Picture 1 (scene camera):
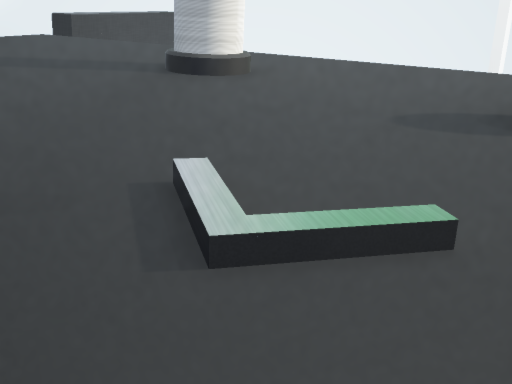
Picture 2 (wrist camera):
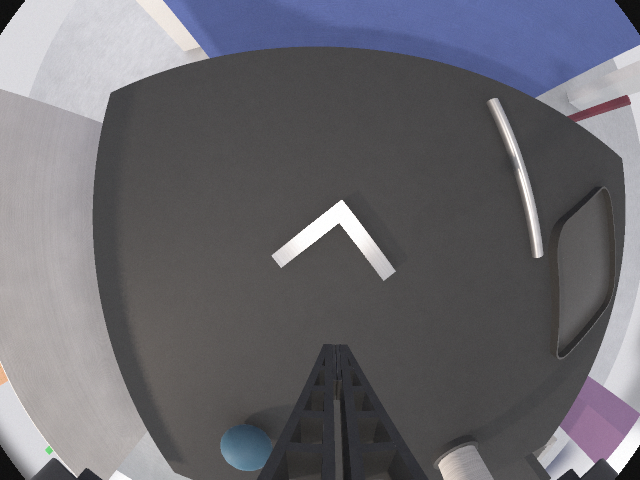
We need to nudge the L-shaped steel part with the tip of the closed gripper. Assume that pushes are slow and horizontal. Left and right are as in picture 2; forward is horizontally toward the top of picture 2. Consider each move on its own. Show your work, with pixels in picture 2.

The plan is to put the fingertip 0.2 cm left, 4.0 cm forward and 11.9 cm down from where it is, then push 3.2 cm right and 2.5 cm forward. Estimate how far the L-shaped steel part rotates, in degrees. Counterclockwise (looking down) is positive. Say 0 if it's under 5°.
Center of mass: [337, 239]
Path: [329, 245] to [364, 218]
The line of the push goes through the center of mass.
That leaves almost no lever to turn it.
Answer: 0

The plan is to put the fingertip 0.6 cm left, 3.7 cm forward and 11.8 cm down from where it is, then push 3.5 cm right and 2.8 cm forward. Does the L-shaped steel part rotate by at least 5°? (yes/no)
Center of mass: [337, 239]
Path: [325, 248] to [362, 219]
The line of the push goes through the center of mass.
That leaves almost no lever to turn it.
Answer: no
